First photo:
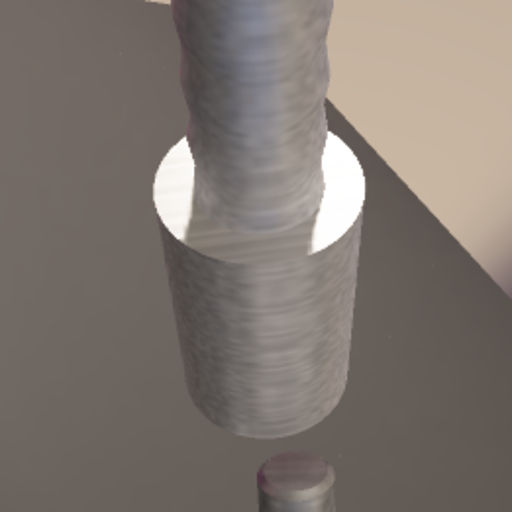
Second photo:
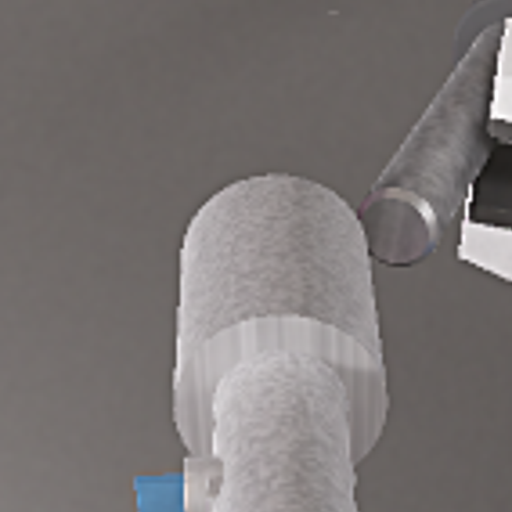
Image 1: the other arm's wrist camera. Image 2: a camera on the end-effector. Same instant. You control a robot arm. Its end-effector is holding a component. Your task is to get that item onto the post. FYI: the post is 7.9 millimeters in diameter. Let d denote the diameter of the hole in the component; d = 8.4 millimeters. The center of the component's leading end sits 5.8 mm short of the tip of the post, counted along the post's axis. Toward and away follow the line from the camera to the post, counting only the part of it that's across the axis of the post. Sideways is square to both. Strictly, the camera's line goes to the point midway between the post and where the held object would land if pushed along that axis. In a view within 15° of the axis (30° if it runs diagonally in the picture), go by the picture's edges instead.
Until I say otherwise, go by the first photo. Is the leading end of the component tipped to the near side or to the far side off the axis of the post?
Far side

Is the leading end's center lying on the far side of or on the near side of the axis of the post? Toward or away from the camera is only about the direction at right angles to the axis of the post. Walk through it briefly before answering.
The first photo: leading end at (266, 372), post at (295, 470)
The second photo: leading end at (274, 258), post at (394, 231)
Let g be the gap along the axis, d the offset away from the first photo's camera, and s the offset to the right in the first photo
s ≈ -2.6 mm
In the first photo it looks 10.3 mm out along the axis: 0.78 g + 0.62 d + 0.01 s = 10.3
In the second photo it looks -7.8 mm across the axis (right is positive): -0.94 d - 0.35 s = -7.8
Solving: g = 5.9 mm, d = 9.3 mm
Final answer: Far side
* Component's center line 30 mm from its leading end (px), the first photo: (256, 123)
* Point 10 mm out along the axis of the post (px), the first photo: (293, 386)
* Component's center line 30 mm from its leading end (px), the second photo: (281, 449)
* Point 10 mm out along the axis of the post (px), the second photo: (362, 279)
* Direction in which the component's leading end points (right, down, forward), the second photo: [0.01, -0.60, 0.80]
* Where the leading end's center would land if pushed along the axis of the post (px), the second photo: (295, 231)
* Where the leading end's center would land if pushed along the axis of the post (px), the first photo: (268, 417)
